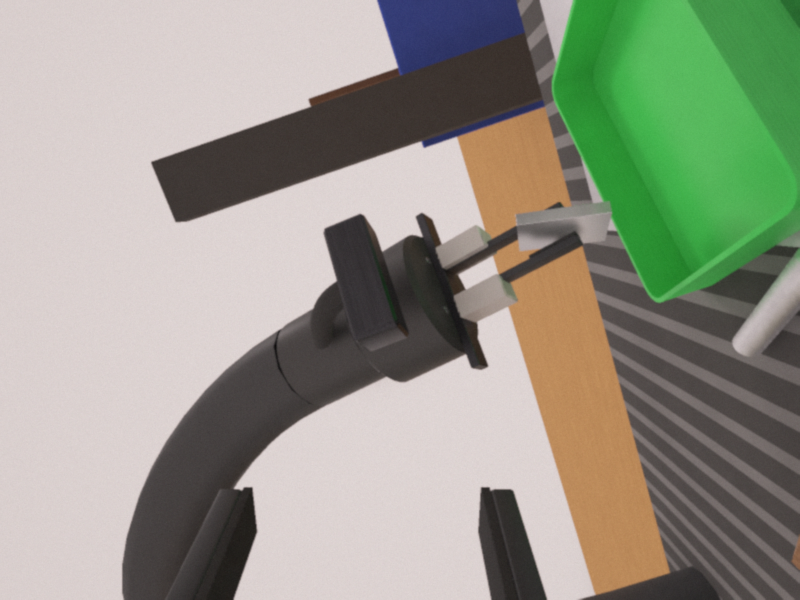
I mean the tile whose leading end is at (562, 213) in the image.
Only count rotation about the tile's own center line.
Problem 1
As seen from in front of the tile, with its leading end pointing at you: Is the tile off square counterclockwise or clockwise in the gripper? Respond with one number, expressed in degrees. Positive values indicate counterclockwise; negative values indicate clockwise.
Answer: -16
